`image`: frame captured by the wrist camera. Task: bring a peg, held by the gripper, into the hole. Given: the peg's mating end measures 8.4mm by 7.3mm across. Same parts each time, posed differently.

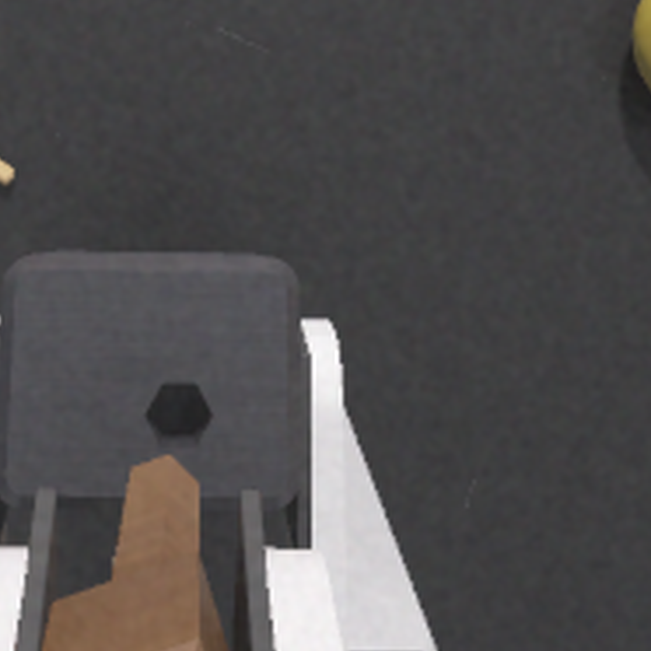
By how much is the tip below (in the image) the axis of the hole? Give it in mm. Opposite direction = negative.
3.9
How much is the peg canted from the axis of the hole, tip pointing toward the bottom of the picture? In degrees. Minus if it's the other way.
-5.6
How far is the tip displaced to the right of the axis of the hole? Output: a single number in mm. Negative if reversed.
-2.5
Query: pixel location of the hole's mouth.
(178, 415)
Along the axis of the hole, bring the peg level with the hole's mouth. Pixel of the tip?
(159, 448)

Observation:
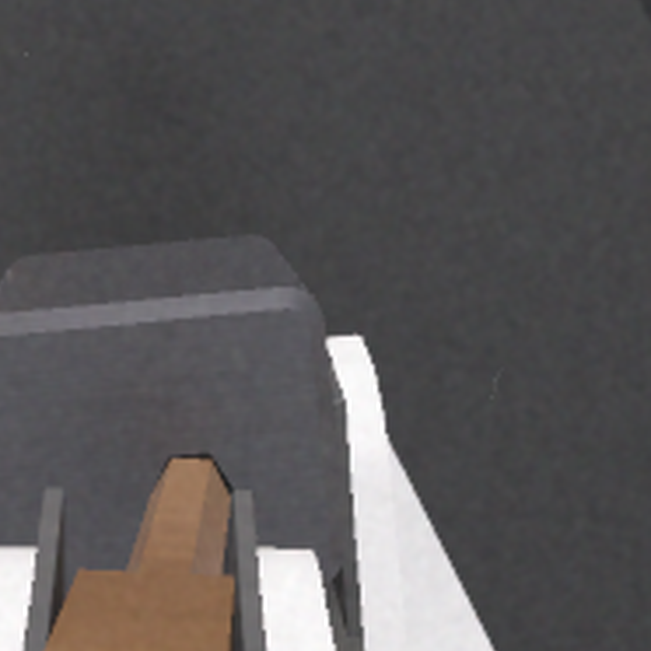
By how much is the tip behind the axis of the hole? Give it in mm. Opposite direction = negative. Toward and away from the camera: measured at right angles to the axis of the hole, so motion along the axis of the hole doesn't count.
-0.1
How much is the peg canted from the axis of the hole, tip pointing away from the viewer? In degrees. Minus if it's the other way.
2.9
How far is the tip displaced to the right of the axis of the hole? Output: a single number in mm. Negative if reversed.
-0.1
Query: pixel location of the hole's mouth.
(192, 493)
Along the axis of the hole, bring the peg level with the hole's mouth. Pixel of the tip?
(191, 492)

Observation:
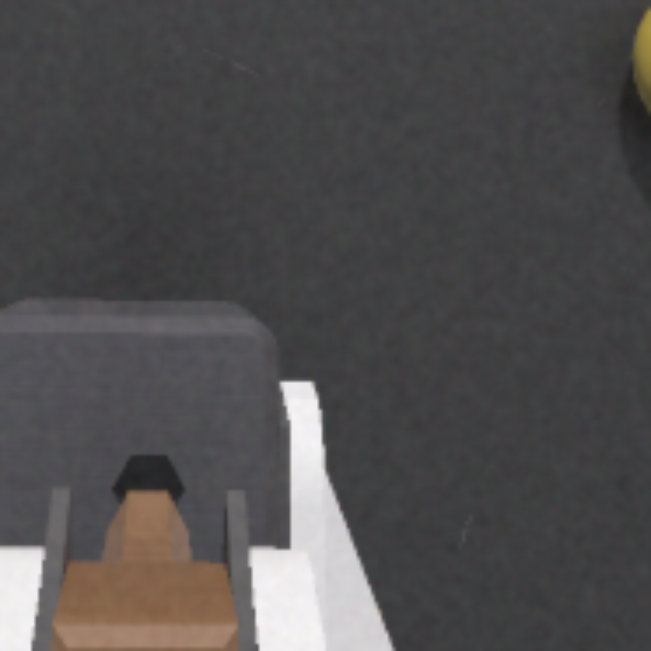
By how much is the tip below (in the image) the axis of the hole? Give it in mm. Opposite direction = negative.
0.0
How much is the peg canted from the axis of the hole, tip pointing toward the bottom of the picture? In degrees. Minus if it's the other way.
0.0
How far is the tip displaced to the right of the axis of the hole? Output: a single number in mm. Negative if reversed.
0.0
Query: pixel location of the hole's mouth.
(148, 489)
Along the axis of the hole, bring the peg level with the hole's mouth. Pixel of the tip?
(148, 489)

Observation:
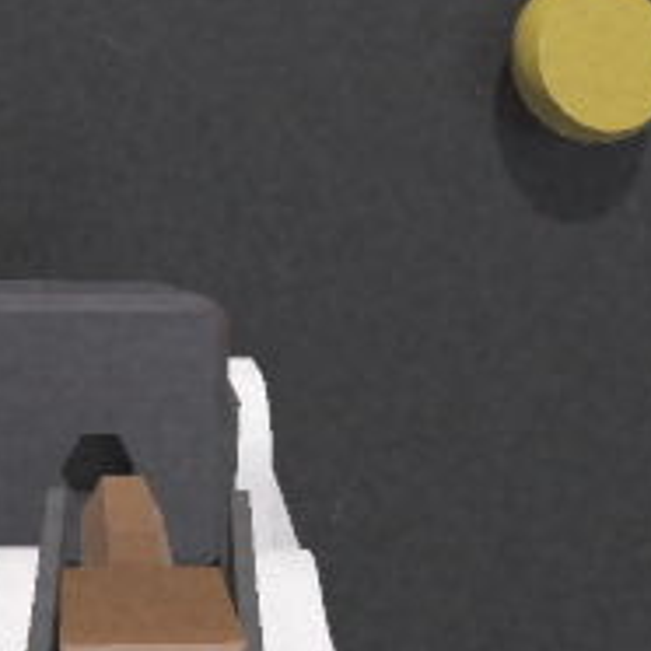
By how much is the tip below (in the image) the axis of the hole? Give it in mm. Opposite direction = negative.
1.1
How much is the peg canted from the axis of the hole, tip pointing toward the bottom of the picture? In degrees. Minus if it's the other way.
-2.4
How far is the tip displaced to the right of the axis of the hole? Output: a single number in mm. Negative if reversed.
0.7
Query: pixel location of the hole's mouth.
(98, 469)
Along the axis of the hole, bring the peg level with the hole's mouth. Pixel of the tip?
(104, 479)
